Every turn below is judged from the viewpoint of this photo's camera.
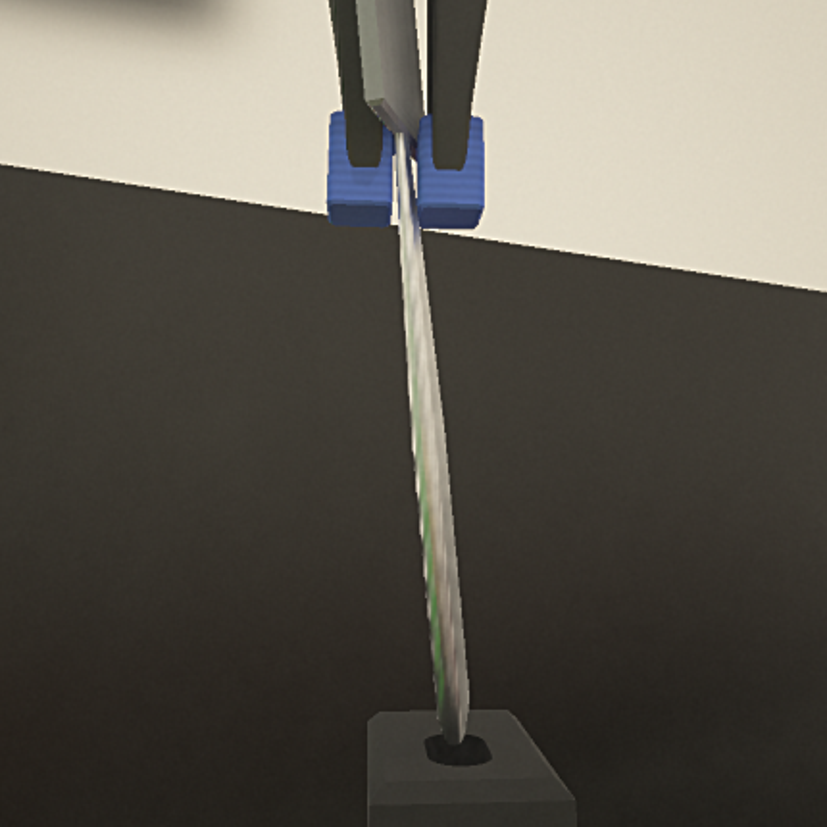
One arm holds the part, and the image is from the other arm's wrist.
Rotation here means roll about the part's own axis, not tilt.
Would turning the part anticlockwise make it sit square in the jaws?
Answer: yes
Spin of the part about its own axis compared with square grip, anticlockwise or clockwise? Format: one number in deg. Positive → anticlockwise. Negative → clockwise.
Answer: -15.4
